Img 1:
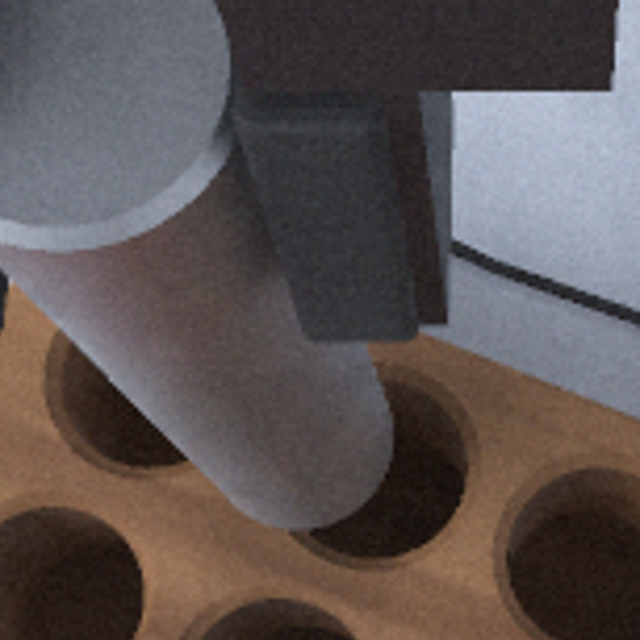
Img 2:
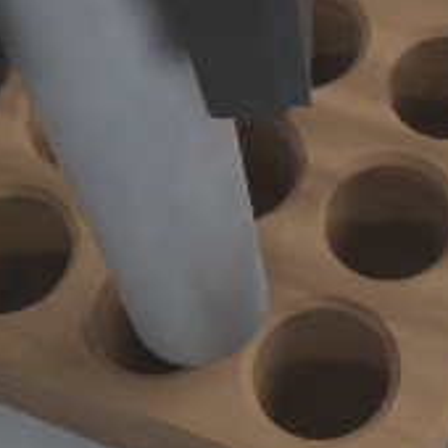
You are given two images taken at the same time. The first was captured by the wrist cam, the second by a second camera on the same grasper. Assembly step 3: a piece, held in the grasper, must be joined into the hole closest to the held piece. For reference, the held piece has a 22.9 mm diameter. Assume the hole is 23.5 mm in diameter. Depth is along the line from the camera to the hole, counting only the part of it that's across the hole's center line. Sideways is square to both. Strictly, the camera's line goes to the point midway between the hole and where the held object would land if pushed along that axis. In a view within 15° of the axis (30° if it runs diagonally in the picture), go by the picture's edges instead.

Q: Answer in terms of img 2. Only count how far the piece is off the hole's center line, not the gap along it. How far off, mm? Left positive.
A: -6.8 mm

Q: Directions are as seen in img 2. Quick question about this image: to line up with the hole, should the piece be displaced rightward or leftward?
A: It should be displaced leftward.

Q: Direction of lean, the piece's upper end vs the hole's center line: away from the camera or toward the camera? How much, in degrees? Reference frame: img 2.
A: 1° toward

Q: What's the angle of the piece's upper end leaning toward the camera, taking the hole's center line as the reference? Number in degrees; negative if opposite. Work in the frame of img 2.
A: 1

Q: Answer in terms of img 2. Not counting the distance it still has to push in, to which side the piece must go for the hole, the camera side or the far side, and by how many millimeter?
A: To the far side, 5.5 mm.
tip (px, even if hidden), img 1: (301,439)
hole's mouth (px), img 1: (374,465)
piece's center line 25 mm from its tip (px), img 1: (270,391)
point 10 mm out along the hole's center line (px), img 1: (368,449)
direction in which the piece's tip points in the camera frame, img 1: [0.00, 0.22, 0.98]
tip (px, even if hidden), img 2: (200,303)
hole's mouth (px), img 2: (157,307)
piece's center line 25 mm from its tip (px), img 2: (179,238)
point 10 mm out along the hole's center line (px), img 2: (146,284)
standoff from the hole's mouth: 6.0 mm
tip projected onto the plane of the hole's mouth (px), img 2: (205,317)
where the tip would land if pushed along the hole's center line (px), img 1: (306,450)

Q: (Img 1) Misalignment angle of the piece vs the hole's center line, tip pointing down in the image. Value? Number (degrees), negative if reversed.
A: 0

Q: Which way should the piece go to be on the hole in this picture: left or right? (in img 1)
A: right

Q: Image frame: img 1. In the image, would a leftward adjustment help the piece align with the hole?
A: No
